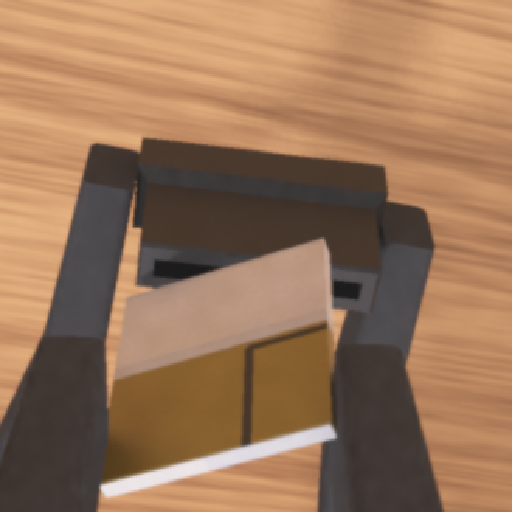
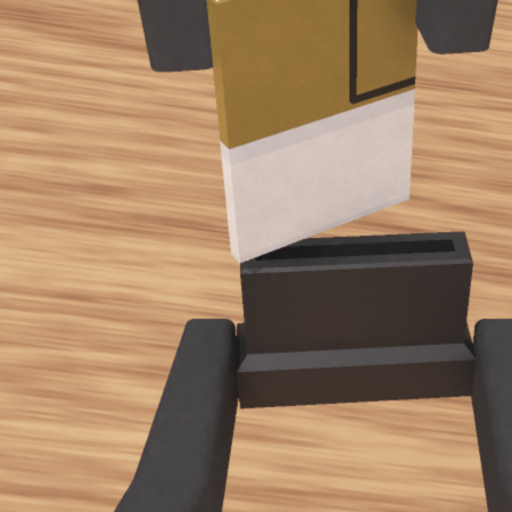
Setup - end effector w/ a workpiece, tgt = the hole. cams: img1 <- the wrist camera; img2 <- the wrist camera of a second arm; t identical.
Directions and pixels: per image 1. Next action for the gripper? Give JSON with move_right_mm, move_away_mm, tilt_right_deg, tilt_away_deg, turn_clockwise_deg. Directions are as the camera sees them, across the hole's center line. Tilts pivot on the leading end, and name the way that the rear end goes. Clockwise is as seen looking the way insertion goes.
{"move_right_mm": 3.6, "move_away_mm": 2.2, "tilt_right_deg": 0, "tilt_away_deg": 0, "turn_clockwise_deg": 28}

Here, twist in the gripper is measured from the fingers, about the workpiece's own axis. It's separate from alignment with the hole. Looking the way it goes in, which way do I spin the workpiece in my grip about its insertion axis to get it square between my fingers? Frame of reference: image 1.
Clockwise

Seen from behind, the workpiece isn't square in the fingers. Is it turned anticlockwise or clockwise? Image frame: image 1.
anticlockwise

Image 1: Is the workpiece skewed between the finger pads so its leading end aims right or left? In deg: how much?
Right, 1°
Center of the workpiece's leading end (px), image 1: (226, 274)
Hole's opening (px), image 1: (257, 279)
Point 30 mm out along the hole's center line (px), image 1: (254, 450)
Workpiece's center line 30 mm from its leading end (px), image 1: (216, 448)
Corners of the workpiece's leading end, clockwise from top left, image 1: (126, 296), (323, 237), (329, 252), (133, 310)
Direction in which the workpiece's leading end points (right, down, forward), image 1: [0.04, -0.61, 0.80]
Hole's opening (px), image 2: (355, 249)
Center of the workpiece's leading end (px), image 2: (323, 226)
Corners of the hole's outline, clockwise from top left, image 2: (255, 248), (452, 239), (455, 251), (255, 260)
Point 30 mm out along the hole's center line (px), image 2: (358, 18)
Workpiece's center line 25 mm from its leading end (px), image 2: (319, 35)
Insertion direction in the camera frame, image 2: [-0.01, 0.73, 0.68]
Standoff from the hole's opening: 2 mm
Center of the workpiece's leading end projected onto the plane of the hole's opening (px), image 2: (323, 241)
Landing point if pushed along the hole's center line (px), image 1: (226, 263)
